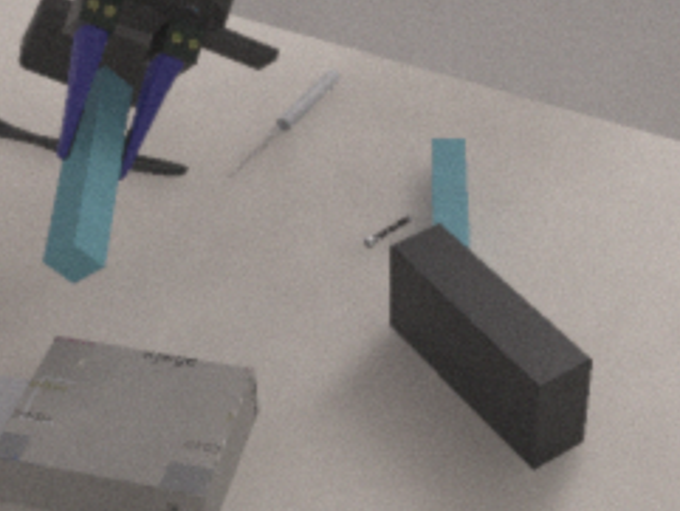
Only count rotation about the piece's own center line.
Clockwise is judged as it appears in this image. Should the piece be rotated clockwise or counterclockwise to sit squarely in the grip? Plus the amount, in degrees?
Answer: counterclockwise, 24°
